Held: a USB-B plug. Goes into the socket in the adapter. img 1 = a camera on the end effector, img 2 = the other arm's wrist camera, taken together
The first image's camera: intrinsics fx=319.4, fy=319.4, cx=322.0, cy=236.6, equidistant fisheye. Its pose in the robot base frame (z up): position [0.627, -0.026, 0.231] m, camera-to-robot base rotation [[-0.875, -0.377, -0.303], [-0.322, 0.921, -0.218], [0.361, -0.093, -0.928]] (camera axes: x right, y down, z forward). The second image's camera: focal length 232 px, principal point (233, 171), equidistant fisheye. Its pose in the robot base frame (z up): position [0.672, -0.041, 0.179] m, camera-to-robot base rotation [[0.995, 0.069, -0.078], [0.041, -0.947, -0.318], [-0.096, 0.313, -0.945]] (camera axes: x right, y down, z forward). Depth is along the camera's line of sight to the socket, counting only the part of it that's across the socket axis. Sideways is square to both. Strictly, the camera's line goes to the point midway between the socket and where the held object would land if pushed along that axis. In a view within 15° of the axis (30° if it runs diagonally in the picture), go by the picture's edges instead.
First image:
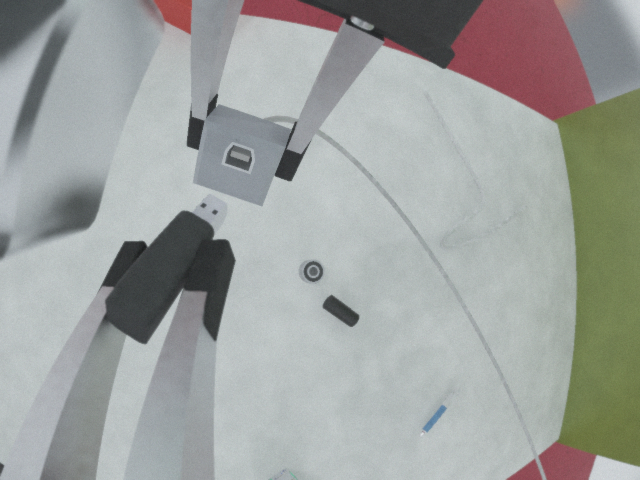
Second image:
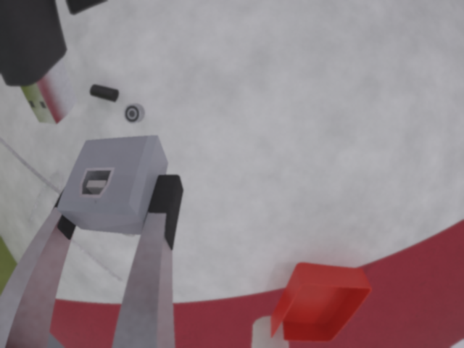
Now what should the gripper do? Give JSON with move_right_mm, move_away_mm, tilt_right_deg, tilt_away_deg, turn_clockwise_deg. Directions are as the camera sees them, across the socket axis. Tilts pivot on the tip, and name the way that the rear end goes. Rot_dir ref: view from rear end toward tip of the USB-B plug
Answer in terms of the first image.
{"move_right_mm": -0.1, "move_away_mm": -2.8, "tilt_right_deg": 11, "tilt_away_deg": 2, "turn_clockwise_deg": -6}
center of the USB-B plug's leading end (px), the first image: (215, 207)
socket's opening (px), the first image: (239, 157)
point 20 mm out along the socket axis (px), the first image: (221, 193)
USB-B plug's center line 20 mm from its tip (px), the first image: (178, 252)
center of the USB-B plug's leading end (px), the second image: (56, 112)
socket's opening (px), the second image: (94, 182)
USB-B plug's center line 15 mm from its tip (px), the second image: (31, 54)
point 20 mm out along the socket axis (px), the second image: (56, 130)
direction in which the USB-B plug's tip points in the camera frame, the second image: [-0.15, 0.53, 0.83]
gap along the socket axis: 23 mm
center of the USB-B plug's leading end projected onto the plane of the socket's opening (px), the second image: (98, 174)
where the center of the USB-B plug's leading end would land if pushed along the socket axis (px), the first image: (236, 163)
